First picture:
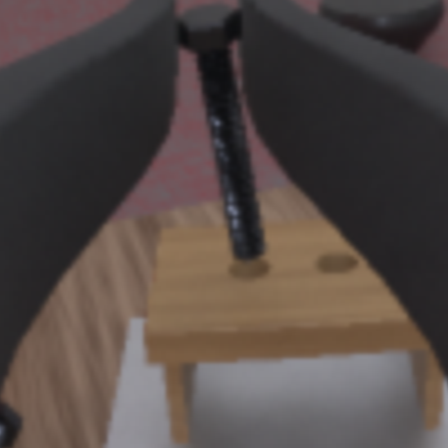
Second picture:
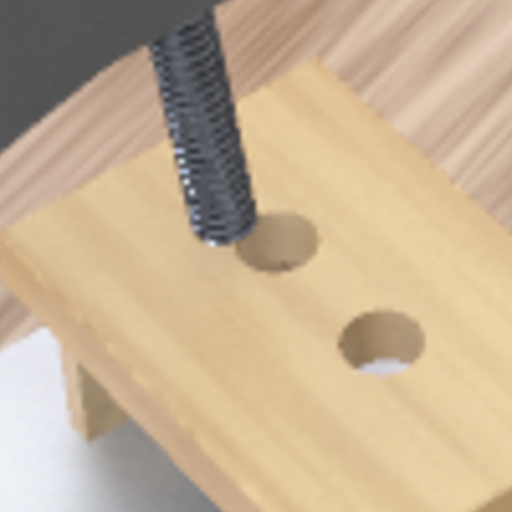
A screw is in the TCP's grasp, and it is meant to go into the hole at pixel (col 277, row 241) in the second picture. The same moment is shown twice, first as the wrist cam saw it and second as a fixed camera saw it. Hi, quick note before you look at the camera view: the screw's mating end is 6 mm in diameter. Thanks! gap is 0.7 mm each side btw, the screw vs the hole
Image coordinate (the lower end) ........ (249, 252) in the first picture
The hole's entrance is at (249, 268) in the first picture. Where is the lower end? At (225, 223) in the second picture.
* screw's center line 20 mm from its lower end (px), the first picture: (230, 148)
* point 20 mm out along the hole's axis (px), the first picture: (241, 166)
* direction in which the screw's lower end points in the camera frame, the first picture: [0.18, 0.93, 0.31]
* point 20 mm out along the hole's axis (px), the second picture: (264, 79)
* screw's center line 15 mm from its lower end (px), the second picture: (196, 96)
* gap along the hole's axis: 6.5 mm
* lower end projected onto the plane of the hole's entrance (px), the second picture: (230, 274)
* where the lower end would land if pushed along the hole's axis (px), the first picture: (251, 284)

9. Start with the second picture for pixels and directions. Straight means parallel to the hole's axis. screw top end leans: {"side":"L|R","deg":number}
{"side":"L","deg":5}

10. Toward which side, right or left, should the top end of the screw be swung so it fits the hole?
right

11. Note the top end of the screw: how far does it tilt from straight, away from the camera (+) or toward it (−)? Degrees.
3°

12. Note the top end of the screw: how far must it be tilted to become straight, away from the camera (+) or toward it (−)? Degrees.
-3°

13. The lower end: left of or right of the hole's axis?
left

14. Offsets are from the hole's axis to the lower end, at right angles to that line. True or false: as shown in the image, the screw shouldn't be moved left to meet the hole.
True

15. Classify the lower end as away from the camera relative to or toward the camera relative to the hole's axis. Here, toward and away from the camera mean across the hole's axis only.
toward
